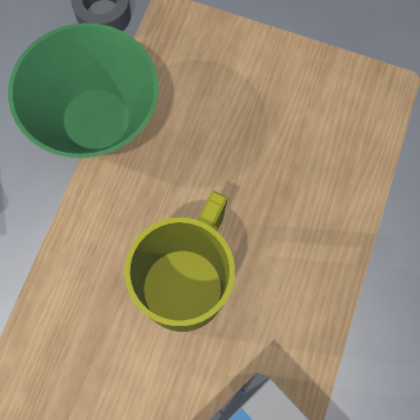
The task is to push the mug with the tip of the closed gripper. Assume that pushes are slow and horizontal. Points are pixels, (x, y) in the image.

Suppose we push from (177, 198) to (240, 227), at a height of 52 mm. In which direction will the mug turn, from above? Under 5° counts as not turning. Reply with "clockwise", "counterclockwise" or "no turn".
clockwise

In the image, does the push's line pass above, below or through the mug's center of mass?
Above it

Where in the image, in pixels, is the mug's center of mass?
(185, 274)

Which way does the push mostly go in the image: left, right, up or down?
right
